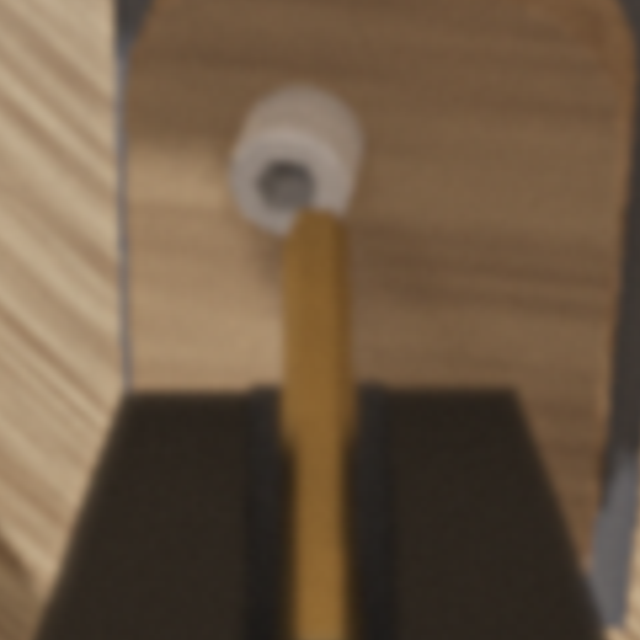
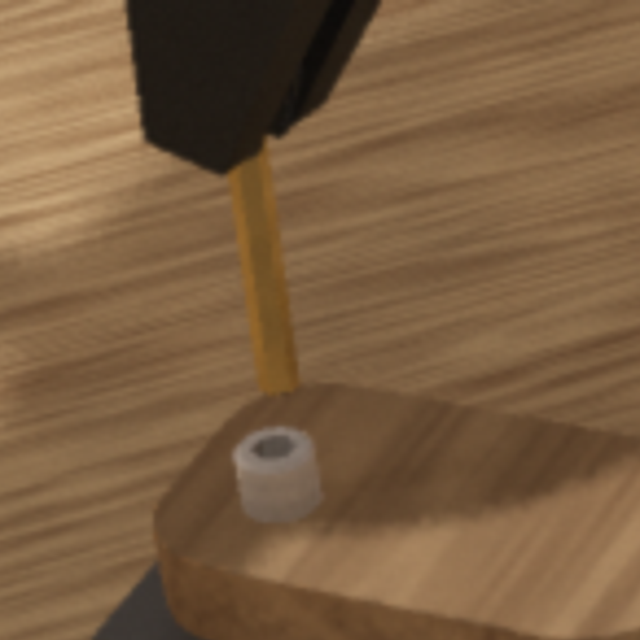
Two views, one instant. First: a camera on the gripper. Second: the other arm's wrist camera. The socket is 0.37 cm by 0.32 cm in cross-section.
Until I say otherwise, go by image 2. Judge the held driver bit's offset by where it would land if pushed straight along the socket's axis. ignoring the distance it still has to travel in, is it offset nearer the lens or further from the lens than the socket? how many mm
further from the lens, 2 mm

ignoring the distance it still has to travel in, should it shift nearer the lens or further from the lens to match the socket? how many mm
nearer the lens, 2 mm

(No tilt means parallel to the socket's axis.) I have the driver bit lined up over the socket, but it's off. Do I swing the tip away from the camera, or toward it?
Away from the camera.

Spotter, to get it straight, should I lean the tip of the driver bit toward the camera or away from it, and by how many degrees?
Away from the camera, 11°

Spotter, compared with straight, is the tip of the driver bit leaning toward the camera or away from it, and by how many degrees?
Toward the camera, 11°

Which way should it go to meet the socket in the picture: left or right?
Left

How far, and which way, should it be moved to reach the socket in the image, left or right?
1 mm left
